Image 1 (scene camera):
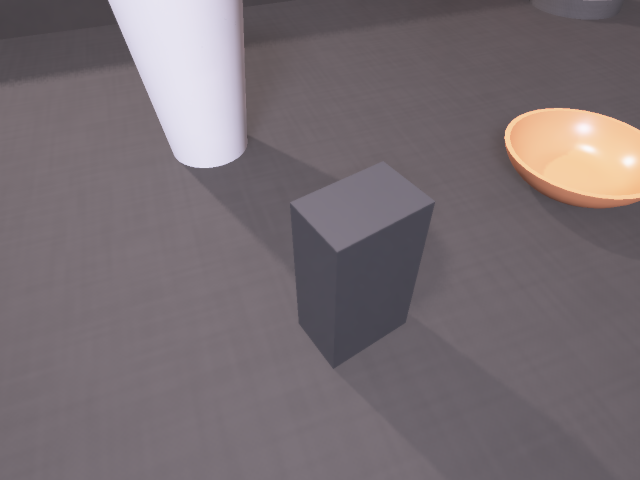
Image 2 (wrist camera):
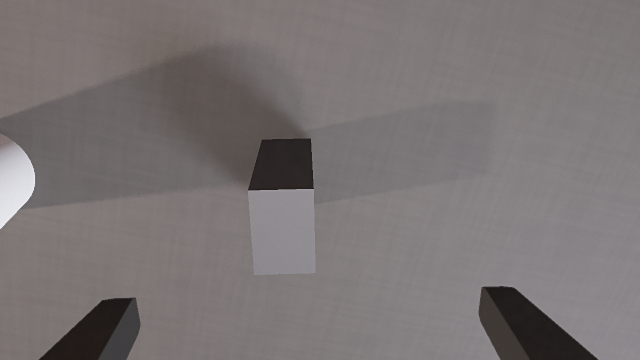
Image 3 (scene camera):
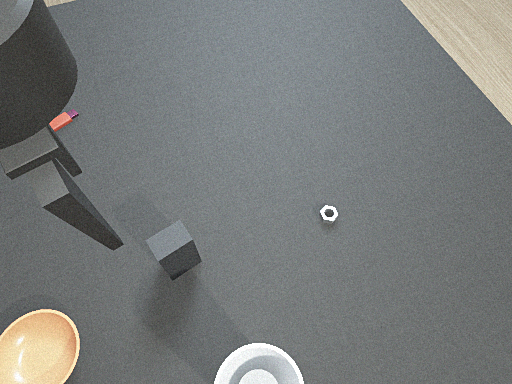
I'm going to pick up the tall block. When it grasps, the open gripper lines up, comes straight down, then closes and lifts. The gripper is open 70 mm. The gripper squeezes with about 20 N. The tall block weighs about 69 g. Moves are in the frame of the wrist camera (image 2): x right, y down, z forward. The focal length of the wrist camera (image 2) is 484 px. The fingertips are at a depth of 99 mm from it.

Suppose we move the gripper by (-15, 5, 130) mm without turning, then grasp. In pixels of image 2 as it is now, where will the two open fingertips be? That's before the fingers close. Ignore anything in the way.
(208, 247) and (357, 243)

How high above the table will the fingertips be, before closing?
52 mm

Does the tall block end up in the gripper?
Yes.

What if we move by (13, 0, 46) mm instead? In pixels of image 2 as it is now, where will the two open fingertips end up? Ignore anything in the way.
(240, 269) and (473, 262)
